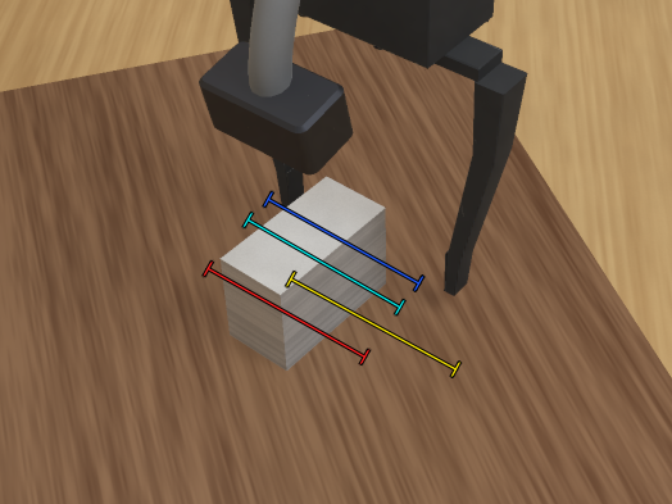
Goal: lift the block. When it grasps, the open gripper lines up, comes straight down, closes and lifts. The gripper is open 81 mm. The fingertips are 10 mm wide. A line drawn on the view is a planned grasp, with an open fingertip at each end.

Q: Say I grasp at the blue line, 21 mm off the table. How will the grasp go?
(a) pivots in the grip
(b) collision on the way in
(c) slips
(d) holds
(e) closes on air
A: d
